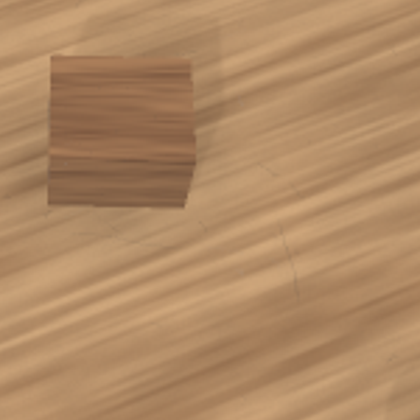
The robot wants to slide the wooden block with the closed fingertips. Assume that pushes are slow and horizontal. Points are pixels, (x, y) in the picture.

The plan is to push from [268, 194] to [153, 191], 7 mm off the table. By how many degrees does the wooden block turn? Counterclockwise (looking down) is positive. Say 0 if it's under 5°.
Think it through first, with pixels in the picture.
In the picture, it goes mostly left.
The center of mass is at [118, 132]. Projected to the push's height, it's at [116, 148].
The push's line passes below the center of mass.
Pushing left, below the center of mass, turns it clockwise.
Answer: -27
